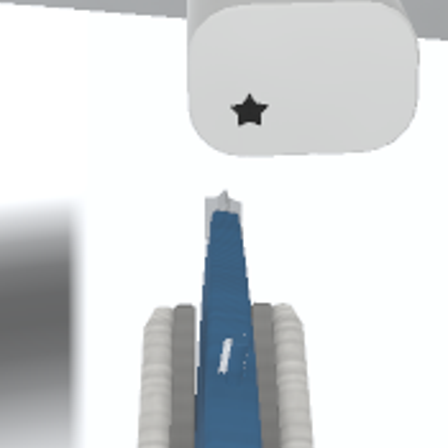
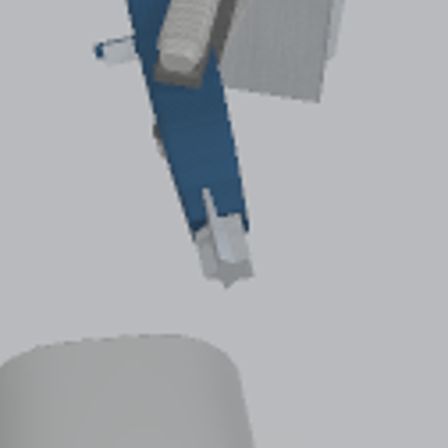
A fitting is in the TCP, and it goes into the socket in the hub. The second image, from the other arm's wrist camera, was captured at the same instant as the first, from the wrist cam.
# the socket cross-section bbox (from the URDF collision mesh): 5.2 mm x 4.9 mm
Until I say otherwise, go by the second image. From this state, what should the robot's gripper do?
Roll the fitting 10.2° counterclockwise, as seen from its back end. Move the fitting 7.9 mm left and 2.8 mm away from the camera. Then slide it straight in.
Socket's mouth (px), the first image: (249, 111)
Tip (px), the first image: (222, 204)
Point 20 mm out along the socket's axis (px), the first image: (261, 210)
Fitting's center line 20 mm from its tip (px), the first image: (224, 324)
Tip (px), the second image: (231, 272)
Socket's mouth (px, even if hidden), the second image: (156, 393)
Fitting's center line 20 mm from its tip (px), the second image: (190, 110)
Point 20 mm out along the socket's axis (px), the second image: (129, 211)
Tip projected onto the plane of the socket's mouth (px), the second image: (249, 354)
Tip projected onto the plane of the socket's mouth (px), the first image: (220, 163)

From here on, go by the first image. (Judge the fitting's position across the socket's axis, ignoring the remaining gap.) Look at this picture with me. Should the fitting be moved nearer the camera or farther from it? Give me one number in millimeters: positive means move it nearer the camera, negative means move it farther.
+7.2 mm

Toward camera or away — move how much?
7.2 mm toward the camera.

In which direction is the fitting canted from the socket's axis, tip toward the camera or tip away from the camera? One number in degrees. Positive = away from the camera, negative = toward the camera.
1.5

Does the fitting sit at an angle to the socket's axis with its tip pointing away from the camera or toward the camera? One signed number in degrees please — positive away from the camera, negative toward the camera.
1.5
